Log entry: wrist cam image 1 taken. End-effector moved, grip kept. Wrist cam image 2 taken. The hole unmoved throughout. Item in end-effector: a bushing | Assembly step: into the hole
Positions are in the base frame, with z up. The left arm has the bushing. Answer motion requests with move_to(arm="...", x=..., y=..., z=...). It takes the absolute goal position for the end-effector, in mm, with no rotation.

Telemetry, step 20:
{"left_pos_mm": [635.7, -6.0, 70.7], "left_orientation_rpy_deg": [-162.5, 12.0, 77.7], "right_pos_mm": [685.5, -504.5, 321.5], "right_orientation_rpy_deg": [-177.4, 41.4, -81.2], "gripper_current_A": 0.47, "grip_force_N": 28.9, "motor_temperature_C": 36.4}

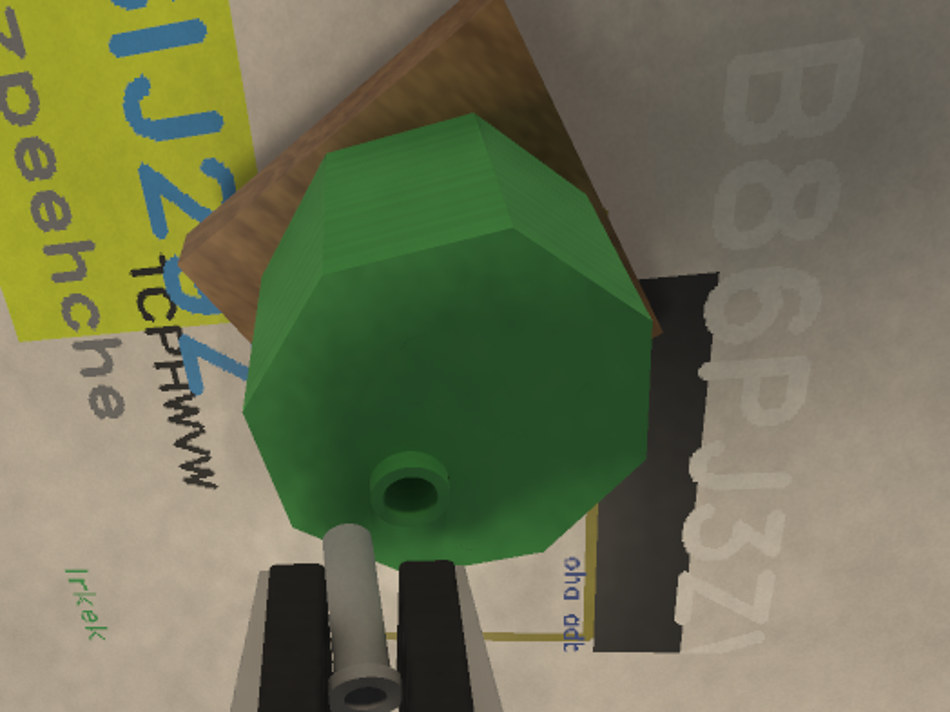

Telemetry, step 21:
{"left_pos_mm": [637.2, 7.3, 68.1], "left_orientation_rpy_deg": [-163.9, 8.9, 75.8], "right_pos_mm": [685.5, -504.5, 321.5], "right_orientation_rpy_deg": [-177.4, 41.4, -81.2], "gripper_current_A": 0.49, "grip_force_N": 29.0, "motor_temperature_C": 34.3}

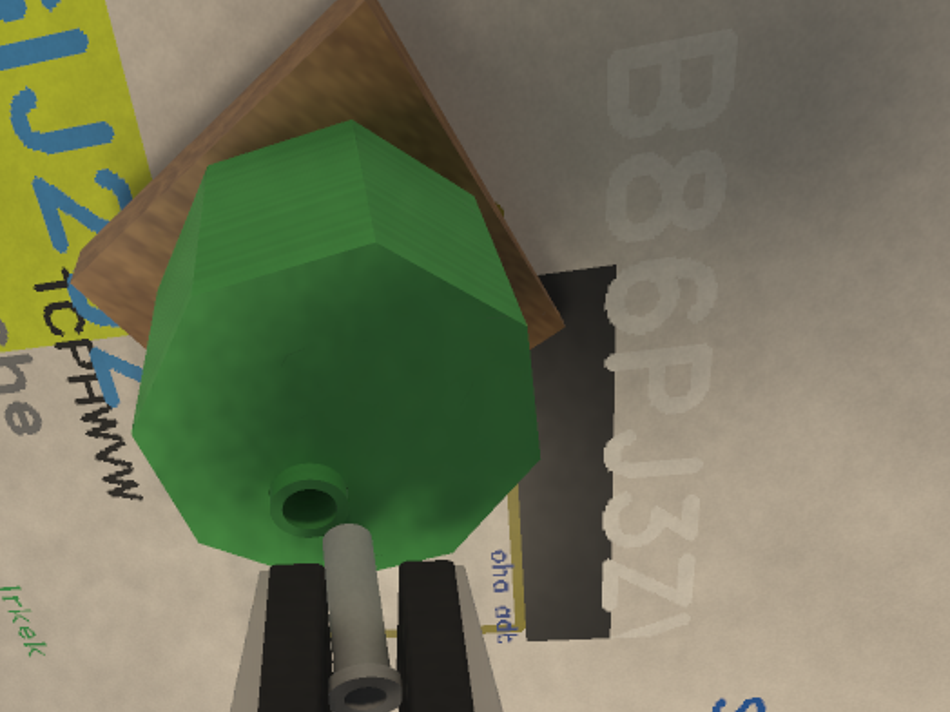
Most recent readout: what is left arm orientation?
[-163.9, 8.9, 75.8]
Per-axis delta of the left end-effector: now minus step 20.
[1.5, 13.3, -2.6]
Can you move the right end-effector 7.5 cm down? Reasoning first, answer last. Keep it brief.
Now at [685.5, -504.5, 321.5]
Move by [0.0, 0.0, -75.0]
x: 685.5 + 0.0 = 685.5
y: -504.5 + 0.0 = -504.5
z: 321.5 - 75.0 = 246.5
Answer: move_to(arm="right", x=685.5, y=-504.5, z=246.5)
